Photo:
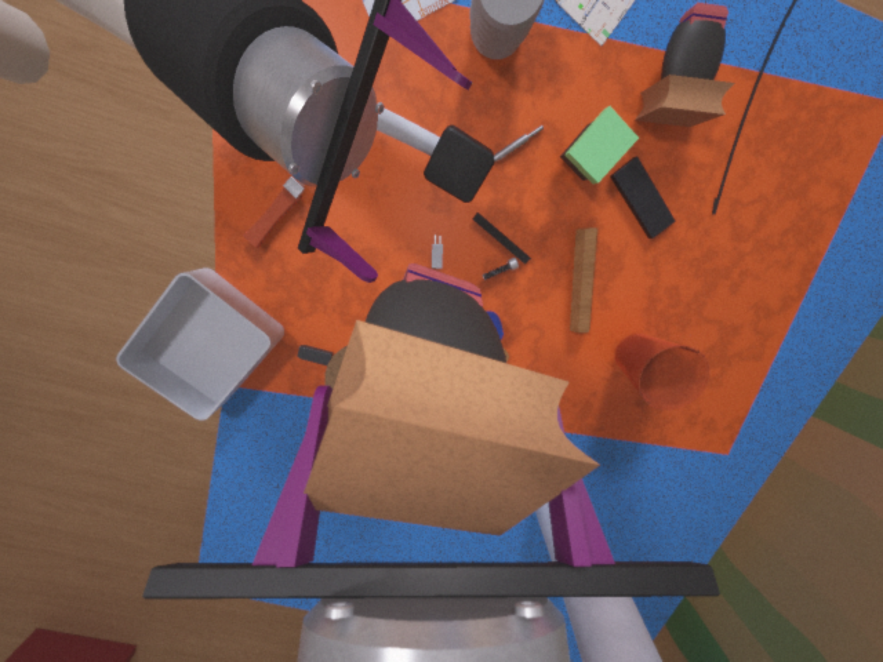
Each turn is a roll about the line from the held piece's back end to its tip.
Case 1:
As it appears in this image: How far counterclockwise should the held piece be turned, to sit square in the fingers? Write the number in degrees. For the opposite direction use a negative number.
22
